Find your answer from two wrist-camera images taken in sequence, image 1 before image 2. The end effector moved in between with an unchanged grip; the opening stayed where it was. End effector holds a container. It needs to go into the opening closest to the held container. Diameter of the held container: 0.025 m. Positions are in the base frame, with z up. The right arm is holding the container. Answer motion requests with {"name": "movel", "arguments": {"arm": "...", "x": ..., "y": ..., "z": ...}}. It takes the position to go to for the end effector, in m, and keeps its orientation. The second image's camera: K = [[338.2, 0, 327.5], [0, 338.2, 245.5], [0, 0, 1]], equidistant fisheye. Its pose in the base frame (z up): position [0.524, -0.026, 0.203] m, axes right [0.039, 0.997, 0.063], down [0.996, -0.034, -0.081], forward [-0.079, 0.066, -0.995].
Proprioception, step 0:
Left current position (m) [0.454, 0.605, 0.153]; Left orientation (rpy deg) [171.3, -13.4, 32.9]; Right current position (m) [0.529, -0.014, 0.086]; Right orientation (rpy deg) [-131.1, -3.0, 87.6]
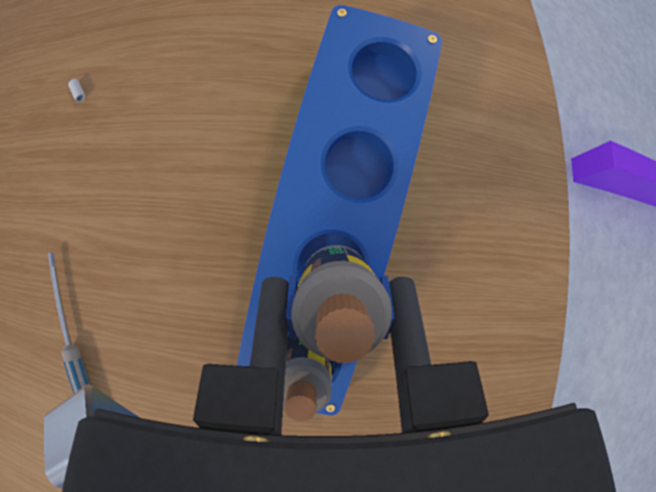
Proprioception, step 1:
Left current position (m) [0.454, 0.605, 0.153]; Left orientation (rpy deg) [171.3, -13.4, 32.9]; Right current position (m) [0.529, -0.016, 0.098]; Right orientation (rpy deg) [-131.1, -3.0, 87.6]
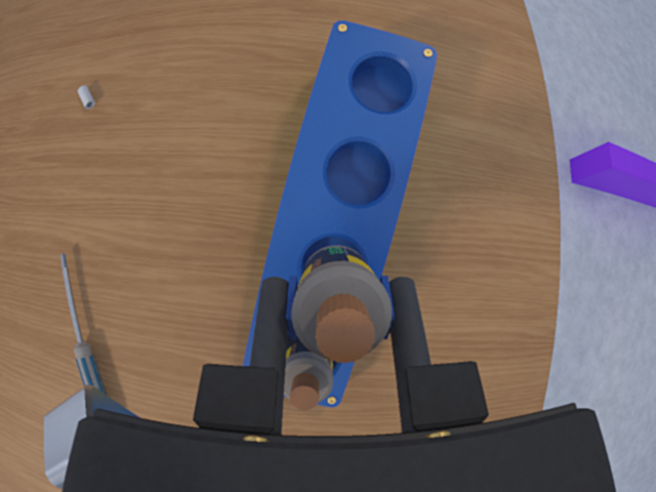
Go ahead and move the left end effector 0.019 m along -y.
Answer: {"name": "movel", "arguments": {"arm": "left", "x": 0.454, "y": 0.586, "z": 0.153}}
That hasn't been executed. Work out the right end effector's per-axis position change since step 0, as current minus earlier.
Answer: [0.000, -0.002, 0.012]
